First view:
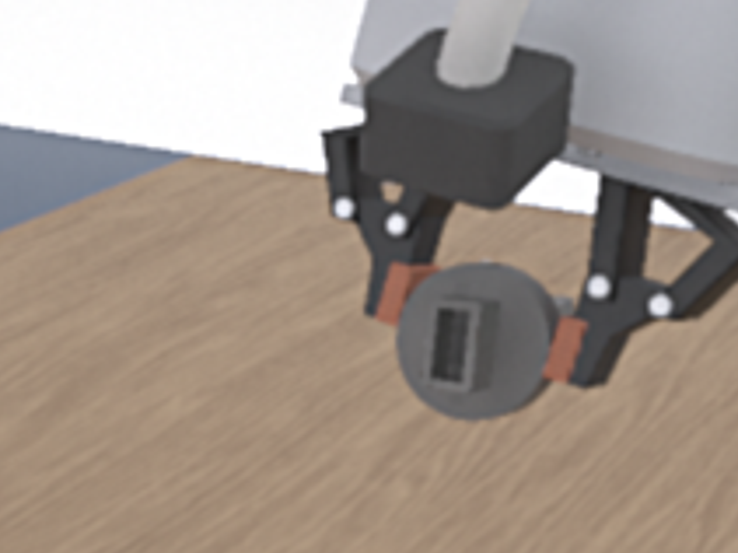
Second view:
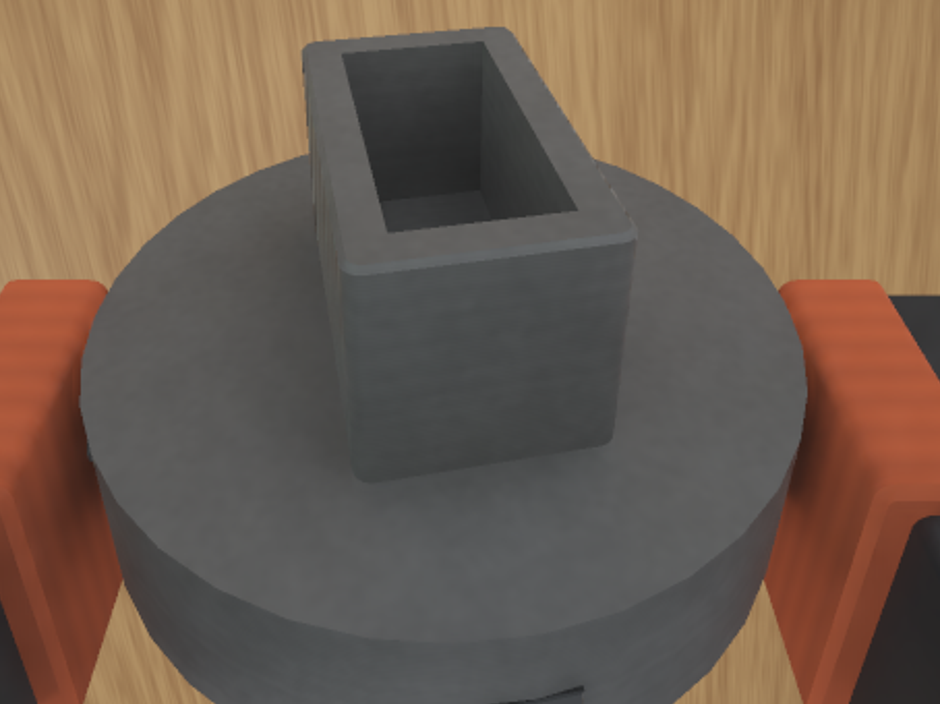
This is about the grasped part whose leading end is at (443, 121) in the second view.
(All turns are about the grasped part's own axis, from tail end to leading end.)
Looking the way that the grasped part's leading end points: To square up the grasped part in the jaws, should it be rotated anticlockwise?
Yes
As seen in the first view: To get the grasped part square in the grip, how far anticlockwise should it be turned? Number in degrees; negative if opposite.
-11
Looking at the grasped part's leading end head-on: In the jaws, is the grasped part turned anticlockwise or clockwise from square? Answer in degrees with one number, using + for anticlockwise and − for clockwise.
11
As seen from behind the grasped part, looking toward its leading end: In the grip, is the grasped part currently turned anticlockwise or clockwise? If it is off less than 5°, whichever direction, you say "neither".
Clockwise
